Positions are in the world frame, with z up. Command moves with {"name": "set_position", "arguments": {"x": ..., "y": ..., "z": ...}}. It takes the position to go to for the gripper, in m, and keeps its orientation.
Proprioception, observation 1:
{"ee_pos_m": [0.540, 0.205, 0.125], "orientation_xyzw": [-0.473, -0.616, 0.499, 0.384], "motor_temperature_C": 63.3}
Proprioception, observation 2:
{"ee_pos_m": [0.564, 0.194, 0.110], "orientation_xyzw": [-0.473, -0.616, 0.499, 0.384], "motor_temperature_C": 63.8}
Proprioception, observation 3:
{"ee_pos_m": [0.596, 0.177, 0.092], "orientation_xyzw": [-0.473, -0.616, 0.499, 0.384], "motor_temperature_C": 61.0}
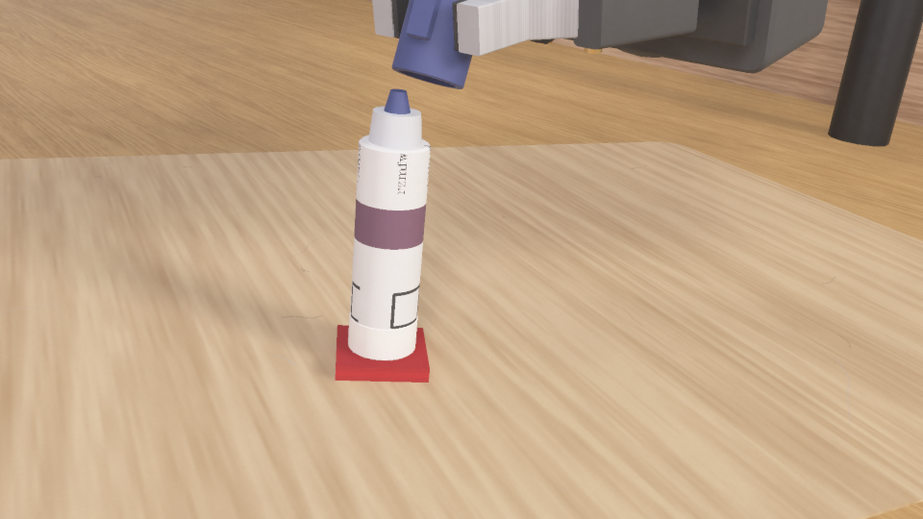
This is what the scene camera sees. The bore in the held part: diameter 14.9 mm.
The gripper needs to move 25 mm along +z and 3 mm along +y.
{"name": "set_position", "arguments": {"x": 0.596, "y": 0.180, "z": 0.117}}
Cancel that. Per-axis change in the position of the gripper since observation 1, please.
[0.056, -0.028, -0.033]
